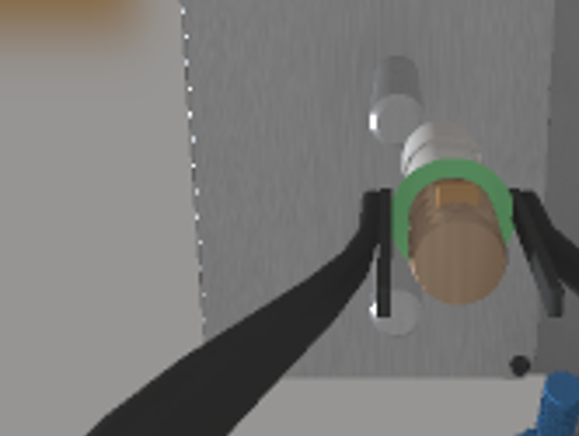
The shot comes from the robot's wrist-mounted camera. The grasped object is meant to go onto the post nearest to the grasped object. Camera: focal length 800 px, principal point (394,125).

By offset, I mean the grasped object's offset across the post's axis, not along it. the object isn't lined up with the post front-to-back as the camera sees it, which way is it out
back, away from the camera
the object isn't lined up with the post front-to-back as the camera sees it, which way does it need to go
forward, toward the camera
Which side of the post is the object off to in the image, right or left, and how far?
Right, 9.2 mm
